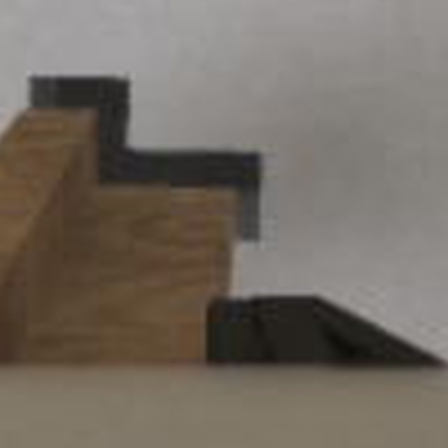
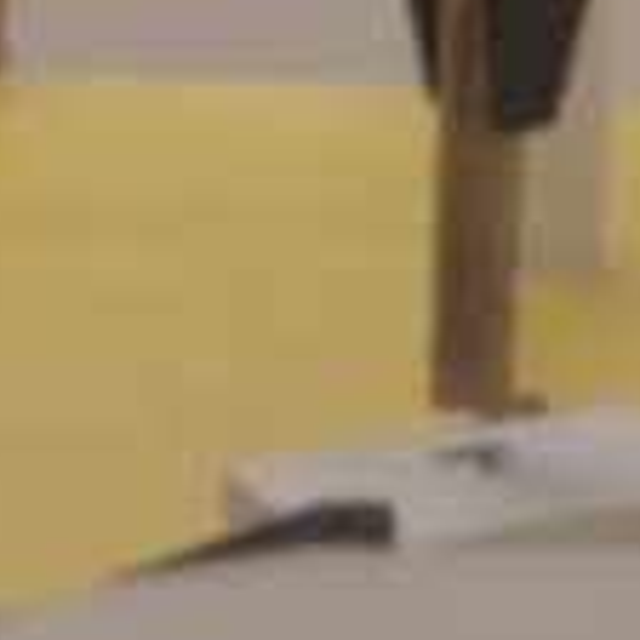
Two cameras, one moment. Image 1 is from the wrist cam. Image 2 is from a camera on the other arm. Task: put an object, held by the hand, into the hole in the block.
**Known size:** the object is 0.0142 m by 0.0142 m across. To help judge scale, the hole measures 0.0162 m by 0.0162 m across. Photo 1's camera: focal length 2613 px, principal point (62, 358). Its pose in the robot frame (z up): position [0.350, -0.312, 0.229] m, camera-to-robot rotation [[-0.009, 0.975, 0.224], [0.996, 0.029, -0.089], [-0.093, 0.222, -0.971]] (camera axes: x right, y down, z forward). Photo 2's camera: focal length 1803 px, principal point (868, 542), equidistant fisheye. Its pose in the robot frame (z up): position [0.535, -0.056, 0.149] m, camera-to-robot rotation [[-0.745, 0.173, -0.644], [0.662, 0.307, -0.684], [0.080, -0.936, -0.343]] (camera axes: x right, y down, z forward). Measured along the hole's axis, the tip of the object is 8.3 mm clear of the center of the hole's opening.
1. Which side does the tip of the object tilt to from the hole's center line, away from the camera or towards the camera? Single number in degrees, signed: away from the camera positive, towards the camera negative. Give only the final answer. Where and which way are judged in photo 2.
0
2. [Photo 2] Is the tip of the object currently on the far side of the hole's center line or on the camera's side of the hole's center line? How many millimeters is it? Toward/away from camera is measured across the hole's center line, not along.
0.4 mm to the far side
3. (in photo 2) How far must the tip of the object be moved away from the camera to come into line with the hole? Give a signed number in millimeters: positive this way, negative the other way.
-0.4
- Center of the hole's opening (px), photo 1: (144, 193)
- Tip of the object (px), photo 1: (128, 216)
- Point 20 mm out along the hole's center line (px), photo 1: (124, 245)
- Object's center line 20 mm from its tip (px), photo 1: (108, 272)
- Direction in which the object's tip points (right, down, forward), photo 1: [0.08, -0.22, 0.97]
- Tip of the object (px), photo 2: (482, 414)
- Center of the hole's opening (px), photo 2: (484, 459)
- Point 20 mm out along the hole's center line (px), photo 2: (486, 351)
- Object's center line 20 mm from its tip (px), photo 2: (485, 304)
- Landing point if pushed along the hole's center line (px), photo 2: (481, 458)
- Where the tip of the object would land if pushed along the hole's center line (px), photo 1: (136, 196)
